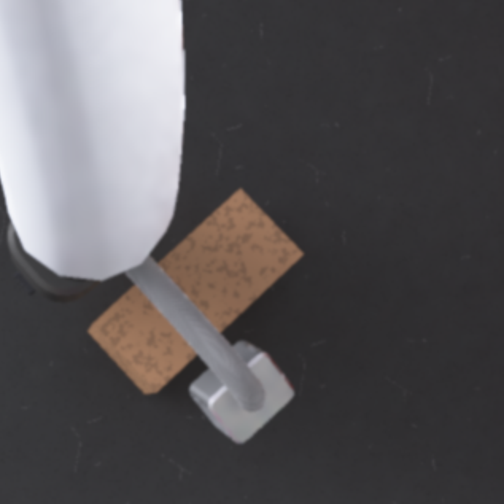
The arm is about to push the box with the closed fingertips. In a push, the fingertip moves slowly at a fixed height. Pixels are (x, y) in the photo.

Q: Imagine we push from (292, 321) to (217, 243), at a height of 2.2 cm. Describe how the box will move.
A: It slides, and turns counterclockwise by about 35° (seen from above).
